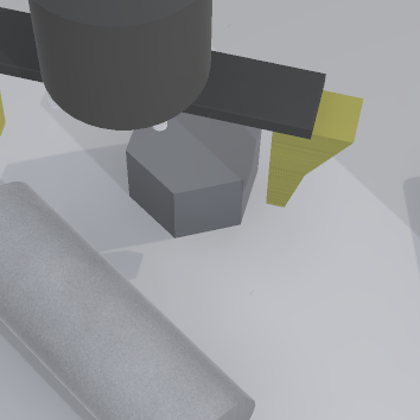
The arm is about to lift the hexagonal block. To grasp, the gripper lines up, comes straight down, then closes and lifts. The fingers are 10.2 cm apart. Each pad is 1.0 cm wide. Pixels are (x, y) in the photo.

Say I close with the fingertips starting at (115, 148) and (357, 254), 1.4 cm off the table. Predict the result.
It's held firmly, and lifts cleanly.
